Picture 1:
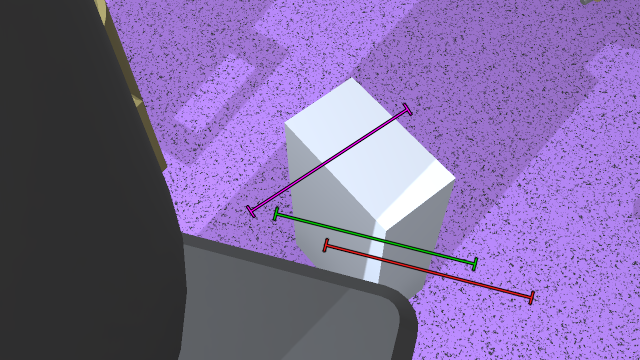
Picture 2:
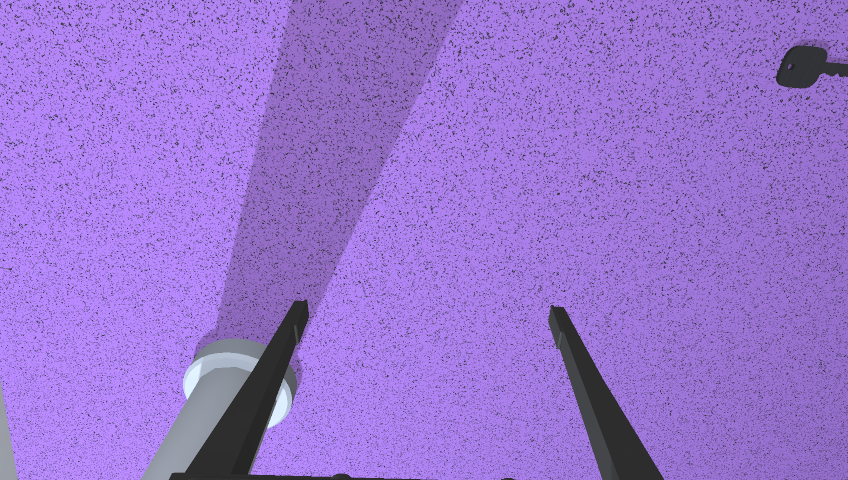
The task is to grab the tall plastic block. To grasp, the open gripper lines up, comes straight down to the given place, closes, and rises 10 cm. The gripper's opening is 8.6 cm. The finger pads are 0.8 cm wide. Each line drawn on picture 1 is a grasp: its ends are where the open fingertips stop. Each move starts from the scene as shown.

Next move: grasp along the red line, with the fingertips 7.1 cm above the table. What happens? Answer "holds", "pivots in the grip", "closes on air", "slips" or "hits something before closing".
slips

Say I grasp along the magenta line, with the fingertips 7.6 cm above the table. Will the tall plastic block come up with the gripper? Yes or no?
Yes
